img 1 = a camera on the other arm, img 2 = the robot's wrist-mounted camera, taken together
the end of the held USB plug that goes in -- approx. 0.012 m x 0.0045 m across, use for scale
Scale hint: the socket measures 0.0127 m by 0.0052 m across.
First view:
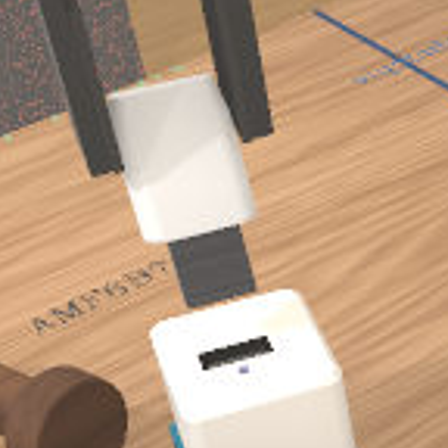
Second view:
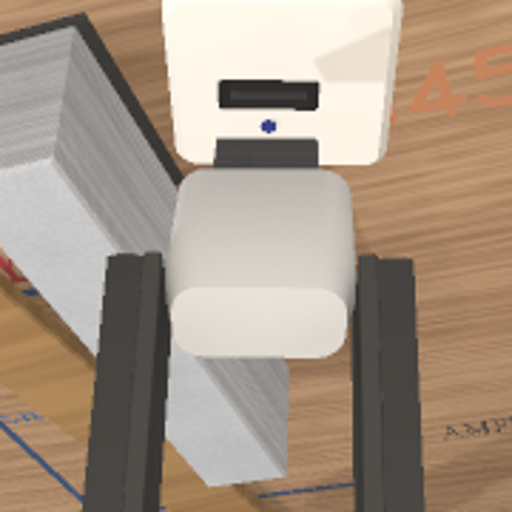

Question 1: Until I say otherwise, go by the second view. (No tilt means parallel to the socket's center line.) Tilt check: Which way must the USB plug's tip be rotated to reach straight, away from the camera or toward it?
The tip must be rotated 21° toward the camera.

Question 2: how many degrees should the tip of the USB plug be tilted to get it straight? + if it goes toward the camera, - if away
+21°

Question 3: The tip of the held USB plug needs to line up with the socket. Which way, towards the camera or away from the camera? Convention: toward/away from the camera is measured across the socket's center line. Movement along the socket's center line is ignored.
away

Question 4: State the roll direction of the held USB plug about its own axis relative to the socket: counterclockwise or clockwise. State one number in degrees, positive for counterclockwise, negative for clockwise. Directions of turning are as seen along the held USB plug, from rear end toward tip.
0
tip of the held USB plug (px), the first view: (221,297)
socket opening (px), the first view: (235,352)
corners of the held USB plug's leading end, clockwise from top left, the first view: (184,304), (253,286), (258,291), (188,310)
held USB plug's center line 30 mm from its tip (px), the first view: (168,117)
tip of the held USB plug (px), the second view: (267,154)
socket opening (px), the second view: (268,95)
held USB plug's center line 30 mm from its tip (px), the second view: (260,294)
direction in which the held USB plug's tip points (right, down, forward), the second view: [0.03, -0.59, 0.81]
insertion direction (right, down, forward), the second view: [0.03, -0.84, 0.54]
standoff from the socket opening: 11 mm
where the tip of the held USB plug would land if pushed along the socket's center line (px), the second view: (269,88)
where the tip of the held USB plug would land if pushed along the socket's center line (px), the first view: (234,348)
